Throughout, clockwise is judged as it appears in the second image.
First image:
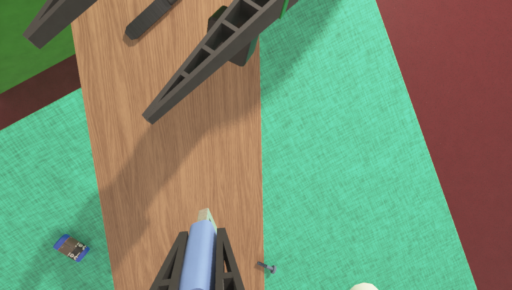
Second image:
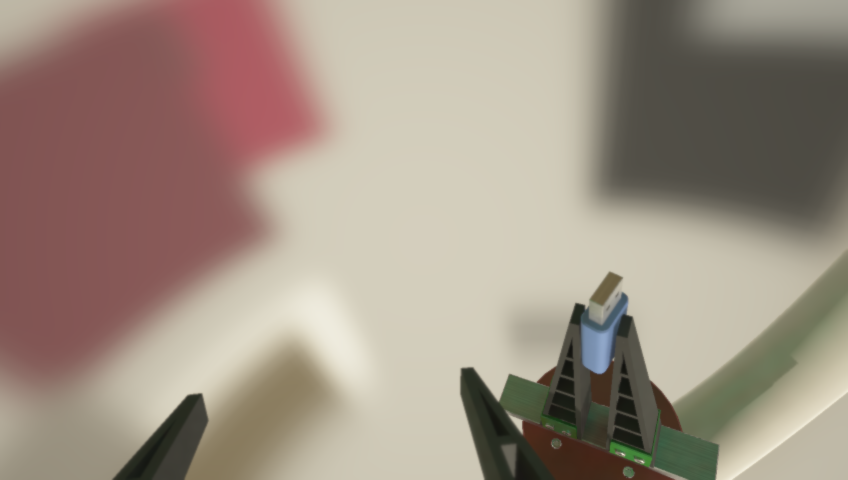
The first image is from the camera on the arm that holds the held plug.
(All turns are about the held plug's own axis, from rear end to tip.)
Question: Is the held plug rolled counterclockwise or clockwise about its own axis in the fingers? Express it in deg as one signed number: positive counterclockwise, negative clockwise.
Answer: -16
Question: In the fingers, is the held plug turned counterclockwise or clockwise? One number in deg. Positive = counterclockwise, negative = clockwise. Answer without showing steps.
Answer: -16
